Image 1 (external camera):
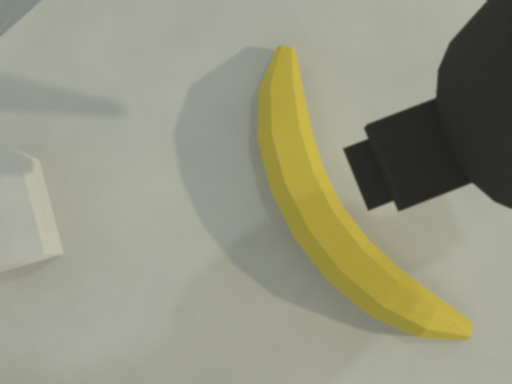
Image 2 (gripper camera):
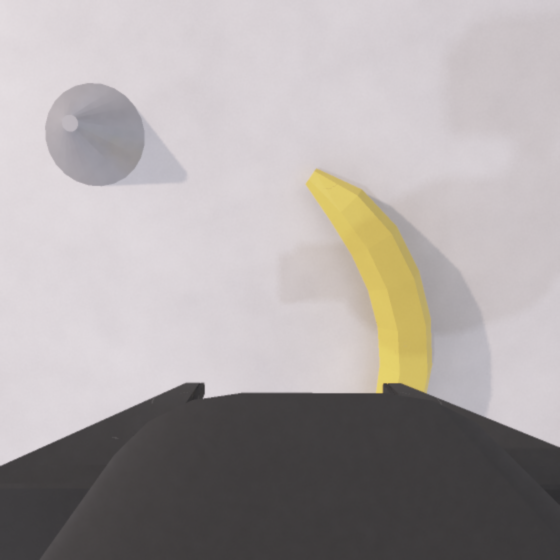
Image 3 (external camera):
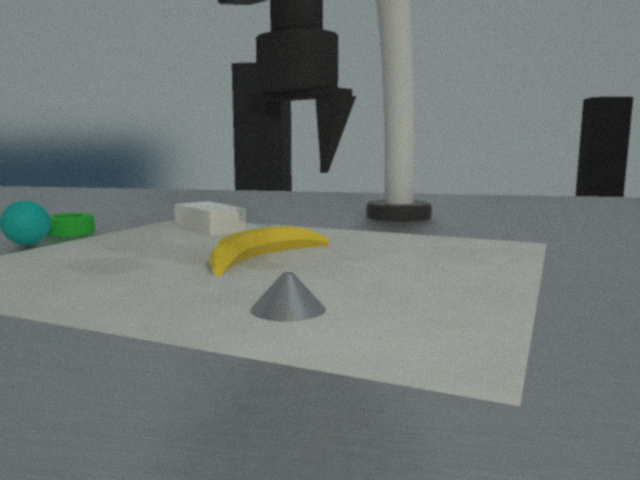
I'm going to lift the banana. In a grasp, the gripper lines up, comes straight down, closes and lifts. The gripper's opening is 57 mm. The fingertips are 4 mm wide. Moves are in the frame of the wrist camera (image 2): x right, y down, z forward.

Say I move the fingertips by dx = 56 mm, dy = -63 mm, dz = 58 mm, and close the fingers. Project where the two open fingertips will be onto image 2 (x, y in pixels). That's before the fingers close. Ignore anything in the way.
[347, 219] and [469, 220]

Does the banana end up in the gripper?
No

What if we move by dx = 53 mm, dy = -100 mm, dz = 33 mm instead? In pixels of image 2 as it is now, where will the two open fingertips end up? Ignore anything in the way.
[351, 117] and [492, 118]

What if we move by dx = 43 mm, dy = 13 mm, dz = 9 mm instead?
[336, 420] and [501, 420]

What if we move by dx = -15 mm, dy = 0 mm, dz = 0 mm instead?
[158, 388] and [336, 388]

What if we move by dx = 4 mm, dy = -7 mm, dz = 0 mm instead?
[216, 365] and [393, 366]

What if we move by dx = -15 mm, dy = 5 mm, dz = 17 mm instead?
[172, 388] and [329, 389]

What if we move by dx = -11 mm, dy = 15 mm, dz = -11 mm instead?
[162, 448] and [355, 448]

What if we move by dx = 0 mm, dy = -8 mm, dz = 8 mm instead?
[209, 357] and [376, 357]
